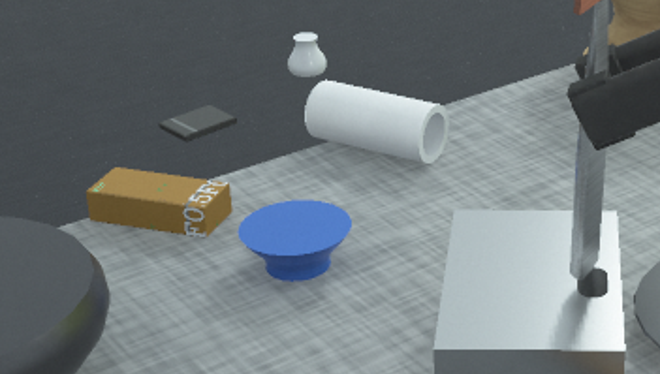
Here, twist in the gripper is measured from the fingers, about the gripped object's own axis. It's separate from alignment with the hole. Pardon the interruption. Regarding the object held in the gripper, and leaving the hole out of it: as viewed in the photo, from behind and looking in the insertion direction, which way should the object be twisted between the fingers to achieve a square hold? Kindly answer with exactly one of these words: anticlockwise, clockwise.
anticlockwise

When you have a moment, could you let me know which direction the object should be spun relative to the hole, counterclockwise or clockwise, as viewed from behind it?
Counterclockwise

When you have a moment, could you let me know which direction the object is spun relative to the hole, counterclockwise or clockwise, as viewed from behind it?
Clockwise

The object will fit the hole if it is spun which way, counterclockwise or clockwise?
counterclockwise

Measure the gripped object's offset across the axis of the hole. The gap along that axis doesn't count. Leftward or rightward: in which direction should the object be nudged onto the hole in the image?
Rightward

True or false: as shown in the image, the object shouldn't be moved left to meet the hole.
True

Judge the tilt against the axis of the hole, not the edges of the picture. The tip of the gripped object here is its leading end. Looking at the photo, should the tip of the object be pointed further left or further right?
It should be pointed further right.

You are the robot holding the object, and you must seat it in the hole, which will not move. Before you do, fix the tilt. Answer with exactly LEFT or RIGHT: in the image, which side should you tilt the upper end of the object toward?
LEFT

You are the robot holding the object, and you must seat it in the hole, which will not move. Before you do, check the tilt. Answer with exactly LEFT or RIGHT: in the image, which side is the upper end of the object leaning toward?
RIGHT

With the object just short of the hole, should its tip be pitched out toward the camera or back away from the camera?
Out toward the camera

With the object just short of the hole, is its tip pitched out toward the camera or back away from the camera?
Back away from the camera

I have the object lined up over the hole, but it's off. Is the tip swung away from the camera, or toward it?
Away from the camera.
